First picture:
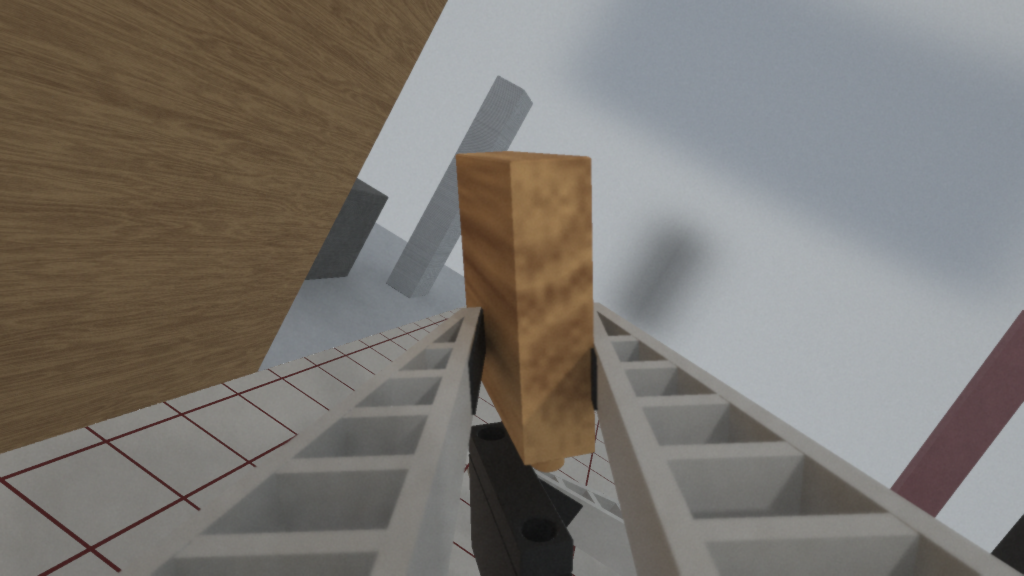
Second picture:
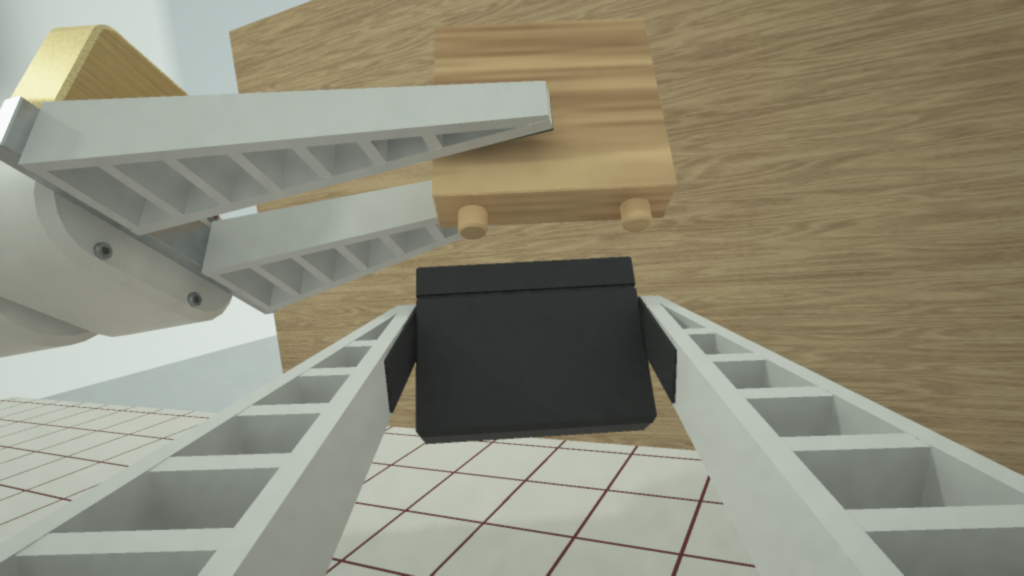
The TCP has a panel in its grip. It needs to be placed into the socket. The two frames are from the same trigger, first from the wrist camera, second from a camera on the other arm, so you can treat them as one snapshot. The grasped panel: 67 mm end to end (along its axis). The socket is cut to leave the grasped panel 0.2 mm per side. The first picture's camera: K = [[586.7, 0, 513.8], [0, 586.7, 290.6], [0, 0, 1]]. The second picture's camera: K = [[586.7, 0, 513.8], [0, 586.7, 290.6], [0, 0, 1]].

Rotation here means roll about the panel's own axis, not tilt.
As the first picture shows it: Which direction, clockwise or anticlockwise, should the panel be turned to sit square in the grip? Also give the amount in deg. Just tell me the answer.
15° clockwise
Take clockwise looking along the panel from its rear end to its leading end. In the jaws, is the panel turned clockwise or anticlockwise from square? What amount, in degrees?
15° anticlockwise
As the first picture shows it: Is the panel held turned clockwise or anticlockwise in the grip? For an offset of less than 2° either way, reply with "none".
anticlockwise
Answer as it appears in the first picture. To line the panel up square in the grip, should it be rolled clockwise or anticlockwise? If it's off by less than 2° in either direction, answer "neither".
clockwise
